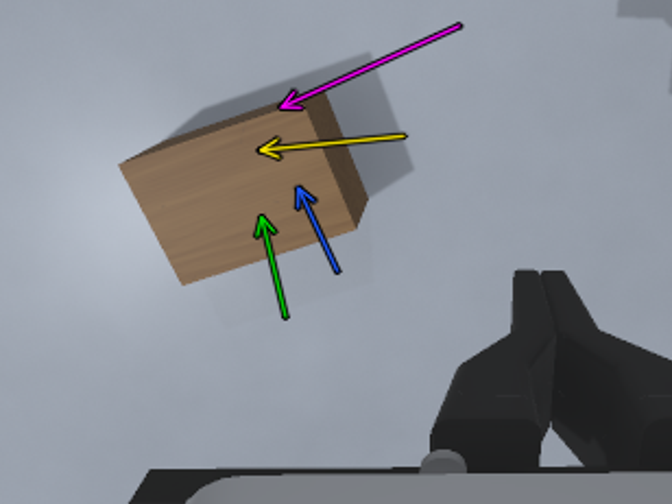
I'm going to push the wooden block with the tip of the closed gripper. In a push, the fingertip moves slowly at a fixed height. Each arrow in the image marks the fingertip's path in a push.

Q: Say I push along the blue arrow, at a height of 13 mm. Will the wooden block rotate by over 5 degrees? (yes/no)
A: yes
